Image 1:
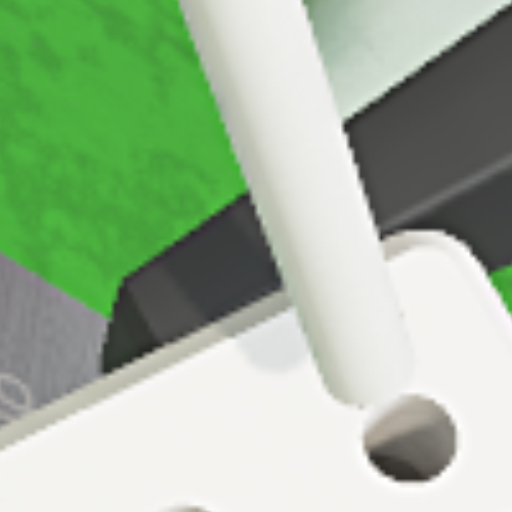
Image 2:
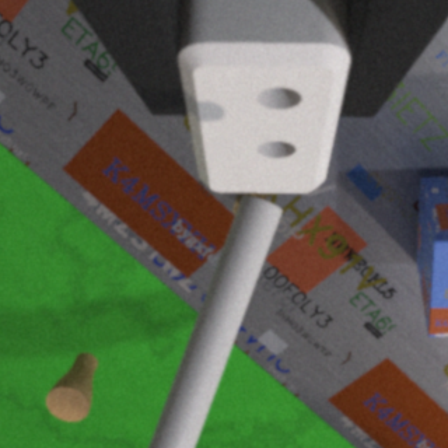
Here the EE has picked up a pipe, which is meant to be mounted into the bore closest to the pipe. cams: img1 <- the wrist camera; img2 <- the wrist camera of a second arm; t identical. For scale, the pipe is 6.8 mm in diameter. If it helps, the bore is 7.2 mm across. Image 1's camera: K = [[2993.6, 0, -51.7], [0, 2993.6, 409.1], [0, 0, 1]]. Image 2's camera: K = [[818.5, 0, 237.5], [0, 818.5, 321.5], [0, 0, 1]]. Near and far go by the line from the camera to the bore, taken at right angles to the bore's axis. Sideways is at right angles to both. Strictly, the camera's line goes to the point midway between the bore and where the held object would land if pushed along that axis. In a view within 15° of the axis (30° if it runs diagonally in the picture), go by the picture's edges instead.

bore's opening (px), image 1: x=409, y=438
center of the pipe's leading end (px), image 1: x=367, y=366
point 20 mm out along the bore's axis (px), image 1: x=444, y=353
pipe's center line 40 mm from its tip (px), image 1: x=245, y=16
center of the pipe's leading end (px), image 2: x=262, y=204
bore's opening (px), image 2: x=279, y=98
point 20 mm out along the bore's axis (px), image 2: x=278, y=217
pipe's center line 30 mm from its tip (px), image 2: x=196, y=380
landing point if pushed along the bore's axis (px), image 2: x=263, y=110
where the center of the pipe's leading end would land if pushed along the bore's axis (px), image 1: x=345, y=434
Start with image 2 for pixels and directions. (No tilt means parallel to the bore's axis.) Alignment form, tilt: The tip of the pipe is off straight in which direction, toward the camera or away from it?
The tip is off straight by 8° toward the camera.
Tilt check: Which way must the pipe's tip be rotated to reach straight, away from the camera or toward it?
The tip must be rotated 8° away from the camera.
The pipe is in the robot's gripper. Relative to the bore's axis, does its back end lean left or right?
left
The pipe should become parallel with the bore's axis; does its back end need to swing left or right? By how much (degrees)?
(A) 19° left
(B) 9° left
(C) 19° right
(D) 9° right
C
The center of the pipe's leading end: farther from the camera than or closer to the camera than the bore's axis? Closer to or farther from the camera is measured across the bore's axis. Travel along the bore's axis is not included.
farther
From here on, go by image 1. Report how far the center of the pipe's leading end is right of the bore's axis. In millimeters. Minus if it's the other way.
-5
